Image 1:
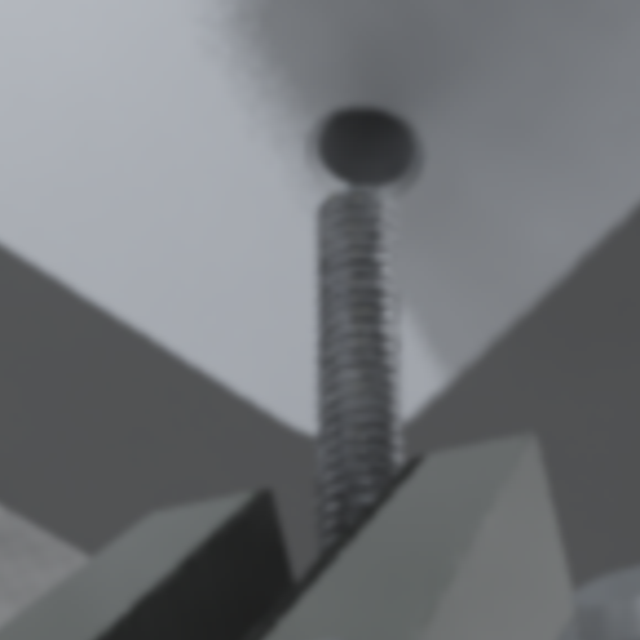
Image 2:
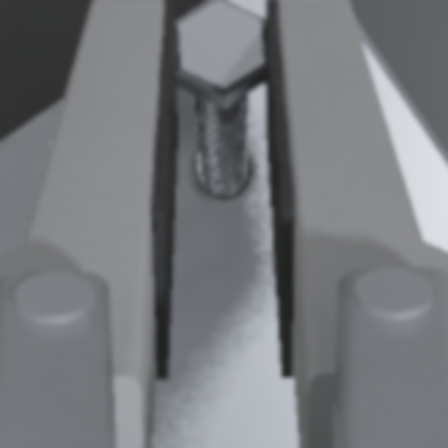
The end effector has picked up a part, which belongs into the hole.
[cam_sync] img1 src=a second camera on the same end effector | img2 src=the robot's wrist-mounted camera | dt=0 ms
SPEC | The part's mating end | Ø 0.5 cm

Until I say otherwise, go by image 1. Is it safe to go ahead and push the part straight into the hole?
No. Swing the part's back end 9° to the left and 21° toward the viewer, pivoting on its leading end. Then guide it straight in.
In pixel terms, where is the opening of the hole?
(365, 154)
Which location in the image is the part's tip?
(357, 206)
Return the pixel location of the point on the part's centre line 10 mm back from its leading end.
(358, 345)
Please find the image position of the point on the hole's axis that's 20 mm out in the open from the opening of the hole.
(329, 342)
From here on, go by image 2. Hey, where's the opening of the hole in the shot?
(223, 172)
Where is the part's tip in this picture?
(222, 173)
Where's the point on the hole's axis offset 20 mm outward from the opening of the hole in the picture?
(219, 188)
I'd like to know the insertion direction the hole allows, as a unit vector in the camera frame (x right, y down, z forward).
[0.01, 0.02, 1.00]
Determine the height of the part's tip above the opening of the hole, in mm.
5.6
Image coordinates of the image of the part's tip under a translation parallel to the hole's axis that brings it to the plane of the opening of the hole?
(223, 169)
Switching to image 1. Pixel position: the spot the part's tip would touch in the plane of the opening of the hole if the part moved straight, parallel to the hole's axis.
(366, 157)
